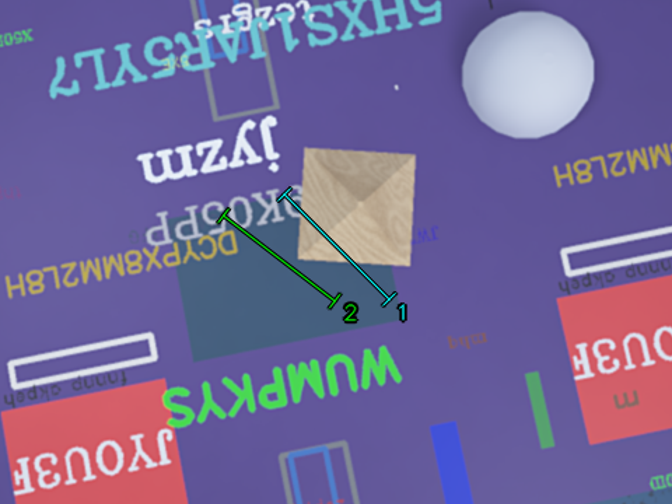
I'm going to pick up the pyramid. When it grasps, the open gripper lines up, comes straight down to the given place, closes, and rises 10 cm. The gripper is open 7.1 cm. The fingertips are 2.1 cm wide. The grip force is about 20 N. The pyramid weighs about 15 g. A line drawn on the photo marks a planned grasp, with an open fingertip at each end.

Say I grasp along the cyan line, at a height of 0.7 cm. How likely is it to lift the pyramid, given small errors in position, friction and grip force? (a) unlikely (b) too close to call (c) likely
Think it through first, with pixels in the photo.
Open fingertips: (284, 194) and (389, 299)
Way in: clear.
The fingers overlap it by 1.0 cm from their tips.
They meet a corner or a slope.
That's too steep for friction to hold.
Answer: a
